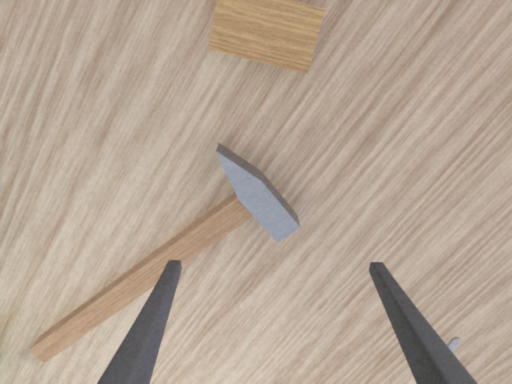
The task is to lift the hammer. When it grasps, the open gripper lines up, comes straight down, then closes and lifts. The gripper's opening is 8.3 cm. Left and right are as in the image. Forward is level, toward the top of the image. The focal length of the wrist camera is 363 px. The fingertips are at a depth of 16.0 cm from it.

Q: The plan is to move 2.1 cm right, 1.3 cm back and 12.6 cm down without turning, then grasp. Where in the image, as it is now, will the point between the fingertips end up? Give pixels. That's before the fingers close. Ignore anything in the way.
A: [293, 185]

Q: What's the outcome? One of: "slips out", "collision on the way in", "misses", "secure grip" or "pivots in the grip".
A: collision on the way in

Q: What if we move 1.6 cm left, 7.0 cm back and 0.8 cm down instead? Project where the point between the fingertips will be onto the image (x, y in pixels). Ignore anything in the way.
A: [241, 366]

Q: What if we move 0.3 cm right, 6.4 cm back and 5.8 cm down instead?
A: [273, 295]
